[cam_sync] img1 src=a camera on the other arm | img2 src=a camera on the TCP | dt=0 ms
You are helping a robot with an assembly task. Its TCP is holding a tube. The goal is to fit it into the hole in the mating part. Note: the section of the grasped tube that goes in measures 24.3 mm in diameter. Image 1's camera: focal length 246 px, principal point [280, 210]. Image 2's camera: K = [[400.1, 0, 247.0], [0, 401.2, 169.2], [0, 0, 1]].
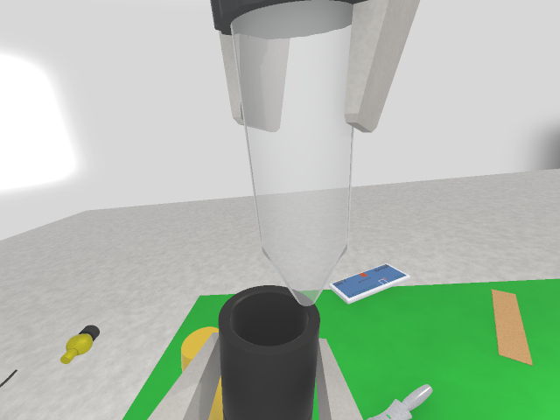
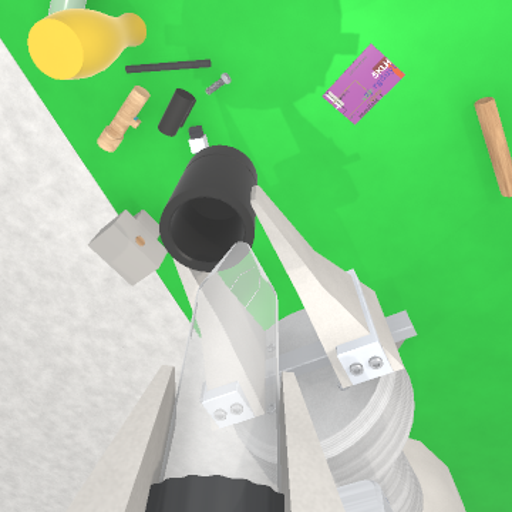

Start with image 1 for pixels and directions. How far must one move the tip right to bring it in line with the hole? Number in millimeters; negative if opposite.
-12.2
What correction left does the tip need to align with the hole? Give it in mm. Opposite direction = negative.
+12.2
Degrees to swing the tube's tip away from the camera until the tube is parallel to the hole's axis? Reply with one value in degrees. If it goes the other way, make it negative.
-10
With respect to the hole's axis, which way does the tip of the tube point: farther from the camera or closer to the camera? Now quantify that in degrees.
farther, 10 degrees
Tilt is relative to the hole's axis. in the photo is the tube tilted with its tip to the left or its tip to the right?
right
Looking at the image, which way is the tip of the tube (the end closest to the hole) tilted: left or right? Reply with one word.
right
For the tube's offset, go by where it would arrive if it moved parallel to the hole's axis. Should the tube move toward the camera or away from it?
away
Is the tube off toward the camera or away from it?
toward
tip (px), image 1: [306, 298]
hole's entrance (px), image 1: [269, 313]
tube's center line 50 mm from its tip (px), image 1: [298, 137]
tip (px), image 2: [241, 248]
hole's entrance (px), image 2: [206, 231]
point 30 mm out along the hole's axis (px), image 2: [192, 281]
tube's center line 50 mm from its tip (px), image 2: [228, 395]
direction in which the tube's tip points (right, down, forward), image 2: [0.05, -0.53, 0.84]
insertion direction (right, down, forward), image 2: [0.04, -0.36, 0.93]
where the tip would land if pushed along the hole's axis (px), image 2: [243, 232]
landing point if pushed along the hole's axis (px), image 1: [304, 327]
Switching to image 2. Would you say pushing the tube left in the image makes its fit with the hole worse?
No
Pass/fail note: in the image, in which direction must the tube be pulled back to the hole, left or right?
Left
